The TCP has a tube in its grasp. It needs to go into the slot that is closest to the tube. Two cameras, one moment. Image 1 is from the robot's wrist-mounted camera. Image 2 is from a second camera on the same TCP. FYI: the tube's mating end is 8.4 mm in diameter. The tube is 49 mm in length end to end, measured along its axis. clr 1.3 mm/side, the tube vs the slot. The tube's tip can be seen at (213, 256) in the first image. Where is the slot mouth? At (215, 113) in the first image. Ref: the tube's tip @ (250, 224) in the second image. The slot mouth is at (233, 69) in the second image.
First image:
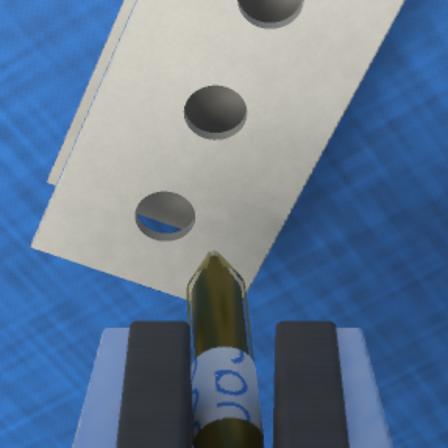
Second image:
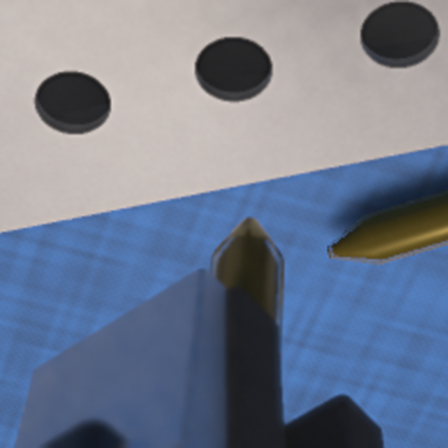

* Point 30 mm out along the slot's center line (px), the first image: (212, 215)
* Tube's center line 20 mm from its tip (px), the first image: (221, 351)
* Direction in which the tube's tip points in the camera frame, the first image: [-0.07, -0.42, 0.90]
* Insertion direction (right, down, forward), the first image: [0.00, -0.42, 0.91]
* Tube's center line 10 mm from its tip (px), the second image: (246, 279)
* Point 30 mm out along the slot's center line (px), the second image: (230, 206)
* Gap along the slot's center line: 35.8 mm
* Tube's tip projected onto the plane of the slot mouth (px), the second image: (250, 57)
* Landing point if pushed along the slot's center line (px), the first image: (216, 128)
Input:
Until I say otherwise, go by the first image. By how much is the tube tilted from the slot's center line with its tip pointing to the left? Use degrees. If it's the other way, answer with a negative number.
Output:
3.8
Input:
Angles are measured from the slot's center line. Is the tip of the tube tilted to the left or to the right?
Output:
The tip is tilted to the left.
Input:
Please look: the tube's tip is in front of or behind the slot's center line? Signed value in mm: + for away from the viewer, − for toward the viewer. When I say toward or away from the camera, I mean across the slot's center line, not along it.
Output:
3.1
